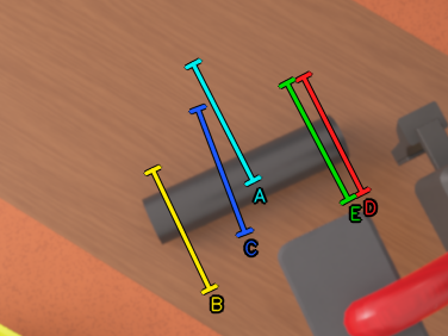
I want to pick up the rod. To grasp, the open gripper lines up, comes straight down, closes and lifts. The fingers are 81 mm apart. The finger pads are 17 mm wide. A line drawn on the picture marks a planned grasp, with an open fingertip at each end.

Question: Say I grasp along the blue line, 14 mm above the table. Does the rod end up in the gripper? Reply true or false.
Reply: true
